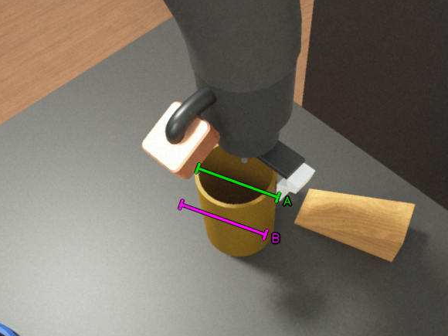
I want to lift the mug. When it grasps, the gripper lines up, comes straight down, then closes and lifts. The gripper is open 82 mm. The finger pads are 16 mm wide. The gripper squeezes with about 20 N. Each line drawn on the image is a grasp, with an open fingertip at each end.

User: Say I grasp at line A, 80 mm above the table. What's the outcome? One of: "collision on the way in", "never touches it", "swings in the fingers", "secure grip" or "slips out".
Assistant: secure grip
